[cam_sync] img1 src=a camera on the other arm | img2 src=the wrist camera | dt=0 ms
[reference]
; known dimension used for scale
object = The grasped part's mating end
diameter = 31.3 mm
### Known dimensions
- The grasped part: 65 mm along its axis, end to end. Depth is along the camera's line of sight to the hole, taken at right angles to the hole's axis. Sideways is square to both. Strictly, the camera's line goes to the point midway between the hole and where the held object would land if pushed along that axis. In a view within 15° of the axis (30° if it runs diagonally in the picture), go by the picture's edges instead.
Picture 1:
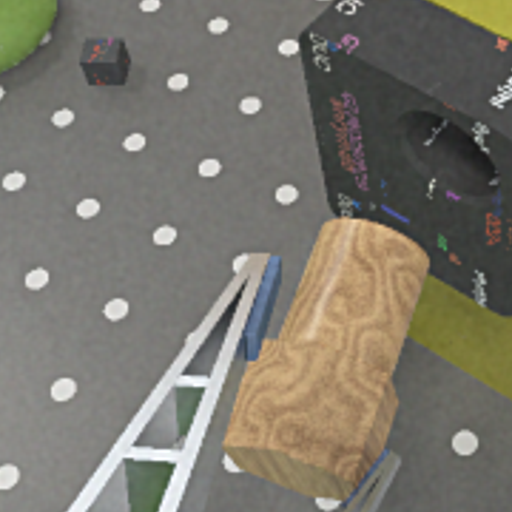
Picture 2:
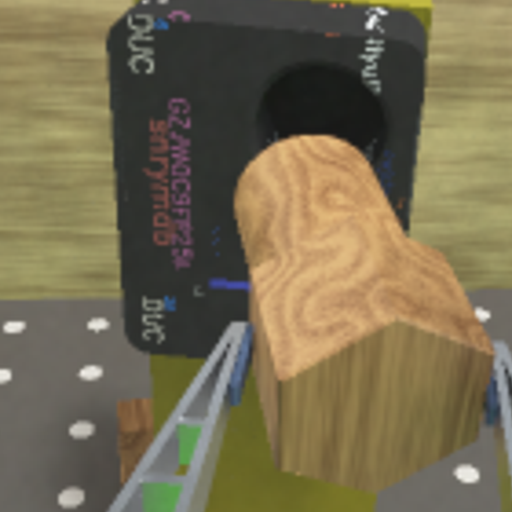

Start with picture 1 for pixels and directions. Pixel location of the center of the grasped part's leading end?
(375, 247)
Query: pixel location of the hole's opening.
(447, 159)
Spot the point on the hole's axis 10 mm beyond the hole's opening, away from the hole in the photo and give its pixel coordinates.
(427, 182)
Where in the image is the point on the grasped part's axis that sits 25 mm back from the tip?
(345, 329)
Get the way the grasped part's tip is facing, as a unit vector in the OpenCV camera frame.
[0.29, -0.84, 0.47]
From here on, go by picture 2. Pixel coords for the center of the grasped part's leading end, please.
(306, 198)
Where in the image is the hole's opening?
(319, 132)
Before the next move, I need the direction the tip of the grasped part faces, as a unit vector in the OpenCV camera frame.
[-0.25, -0.59, 0.77]
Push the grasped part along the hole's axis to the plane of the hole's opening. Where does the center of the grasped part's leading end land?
(320, 137)
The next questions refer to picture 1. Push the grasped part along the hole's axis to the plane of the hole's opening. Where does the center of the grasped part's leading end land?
(448, 162)
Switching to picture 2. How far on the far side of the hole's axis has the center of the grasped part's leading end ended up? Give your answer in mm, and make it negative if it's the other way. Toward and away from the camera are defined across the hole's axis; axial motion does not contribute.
1.2
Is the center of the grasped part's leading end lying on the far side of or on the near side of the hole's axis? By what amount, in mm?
1.2 mm to the far side
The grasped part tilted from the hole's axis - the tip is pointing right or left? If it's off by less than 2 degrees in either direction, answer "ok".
left
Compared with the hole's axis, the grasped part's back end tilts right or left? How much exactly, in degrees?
18 degrees right
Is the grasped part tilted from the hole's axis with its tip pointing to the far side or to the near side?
near side
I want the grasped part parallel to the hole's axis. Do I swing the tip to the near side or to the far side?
far side
